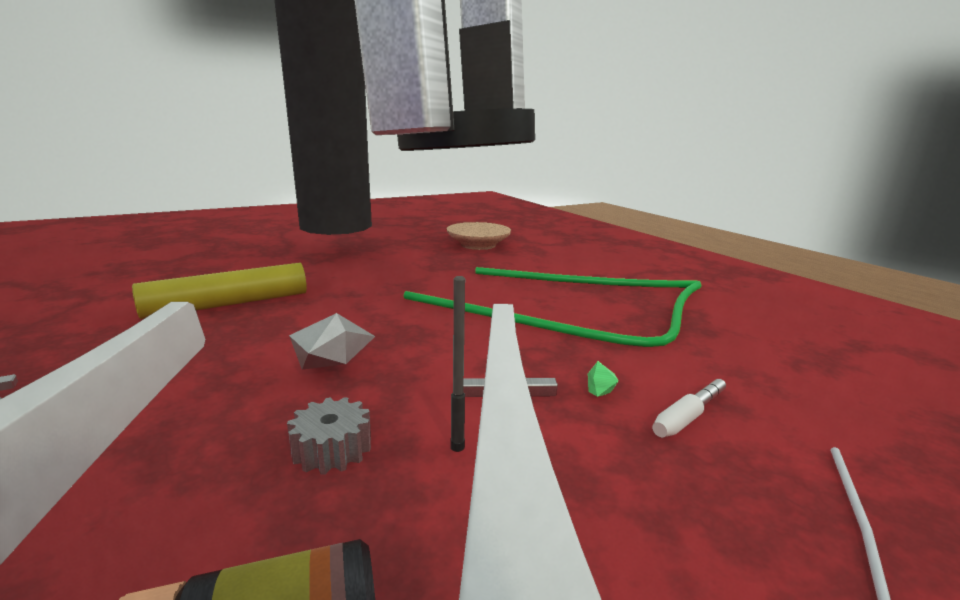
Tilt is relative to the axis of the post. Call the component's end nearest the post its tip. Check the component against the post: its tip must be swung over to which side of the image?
Left
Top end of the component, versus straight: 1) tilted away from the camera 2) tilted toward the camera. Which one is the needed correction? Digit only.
2
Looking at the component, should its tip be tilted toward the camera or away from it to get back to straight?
away
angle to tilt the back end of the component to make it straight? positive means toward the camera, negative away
+3°
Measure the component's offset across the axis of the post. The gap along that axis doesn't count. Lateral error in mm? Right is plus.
2 mm
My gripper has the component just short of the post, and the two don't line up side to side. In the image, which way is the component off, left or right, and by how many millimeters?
Right, 2 mm
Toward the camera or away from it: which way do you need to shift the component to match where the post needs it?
Toward
